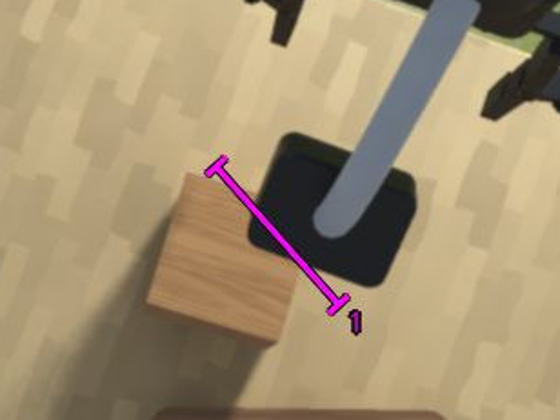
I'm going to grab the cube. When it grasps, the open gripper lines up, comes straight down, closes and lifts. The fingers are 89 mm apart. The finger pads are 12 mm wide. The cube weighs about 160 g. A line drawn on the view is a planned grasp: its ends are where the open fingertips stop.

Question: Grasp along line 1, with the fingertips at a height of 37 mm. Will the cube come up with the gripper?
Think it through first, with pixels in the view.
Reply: Open fingertips: [216, 166] and [338, 304]
Way in: clear.
The fingers overlap it by 27 mm from their tips.
They meet a corner or a slope.
That's too steep for friction to hold.
Answer: No
